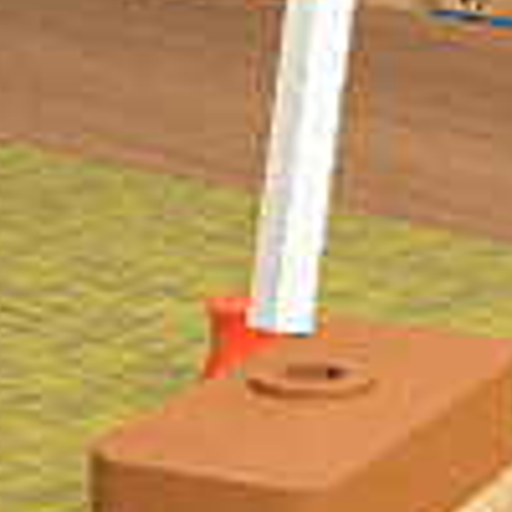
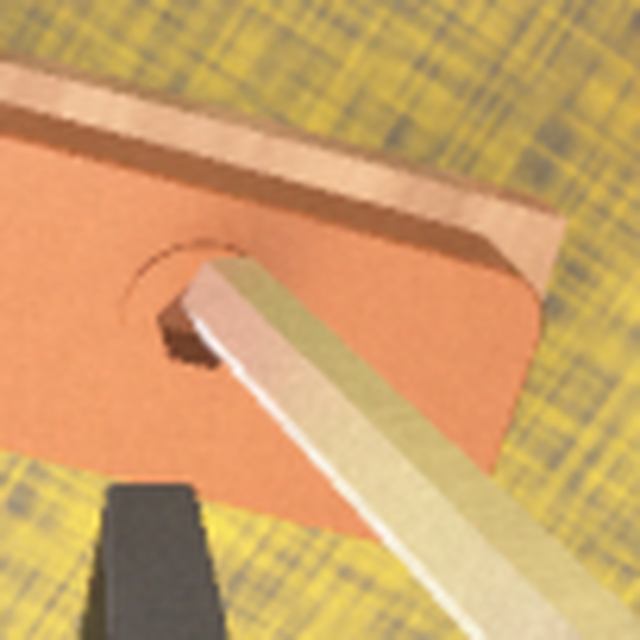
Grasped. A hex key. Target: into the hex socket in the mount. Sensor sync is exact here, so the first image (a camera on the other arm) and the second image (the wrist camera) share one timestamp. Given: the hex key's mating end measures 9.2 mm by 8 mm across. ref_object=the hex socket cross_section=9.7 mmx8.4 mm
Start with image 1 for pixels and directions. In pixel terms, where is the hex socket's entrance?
(311, 372)

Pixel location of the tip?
(279, 334)

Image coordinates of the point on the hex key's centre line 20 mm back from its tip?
(298, 179)

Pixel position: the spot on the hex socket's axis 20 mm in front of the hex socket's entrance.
(315, 219)

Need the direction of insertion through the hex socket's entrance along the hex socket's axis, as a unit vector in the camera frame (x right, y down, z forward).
[-0.03, 0.95, 0.31]

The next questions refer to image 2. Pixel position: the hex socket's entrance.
(202, 326)

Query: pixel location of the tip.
(224, 294)

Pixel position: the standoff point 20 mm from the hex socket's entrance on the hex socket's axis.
(218, 393)

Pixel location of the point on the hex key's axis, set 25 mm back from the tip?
(322, 394)

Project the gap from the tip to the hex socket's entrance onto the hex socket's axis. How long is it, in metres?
0.004 m

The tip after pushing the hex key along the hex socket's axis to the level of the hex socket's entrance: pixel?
(220, 282)

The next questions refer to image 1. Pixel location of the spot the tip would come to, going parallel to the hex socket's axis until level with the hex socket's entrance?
(278, 366)

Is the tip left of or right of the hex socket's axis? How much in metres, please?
left, 0.004 m

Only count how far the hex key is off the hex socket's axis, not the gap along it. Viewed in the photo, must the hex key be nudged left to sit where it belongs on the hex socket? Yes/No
No

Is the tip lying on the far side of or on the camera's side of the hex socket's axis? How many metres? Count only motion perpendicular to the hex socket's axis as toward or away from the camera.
far side, 0.002 m

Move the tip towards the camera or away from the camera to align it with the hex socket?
towards

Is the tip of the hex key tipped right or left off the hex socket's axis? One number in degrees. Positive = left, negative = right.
6.0

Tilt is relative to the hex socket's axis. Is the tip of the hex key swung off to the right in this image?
No.

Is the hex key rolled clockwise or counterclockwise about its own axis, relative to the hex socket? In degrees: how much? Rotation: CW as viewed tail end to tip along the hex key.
counterclockwise, 15.3 degrees

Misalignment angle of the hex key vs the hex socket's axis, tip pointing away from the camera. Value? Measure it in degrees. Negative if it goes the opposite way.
-14.1

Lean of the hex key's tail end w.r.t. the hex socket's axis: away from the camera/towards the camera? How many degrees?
away, 14.1 degrees

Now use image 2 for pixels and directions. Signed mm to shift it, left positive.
3 mm

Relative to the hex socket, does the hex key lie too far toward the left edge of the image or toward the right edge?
It lies too far toward the right edge.
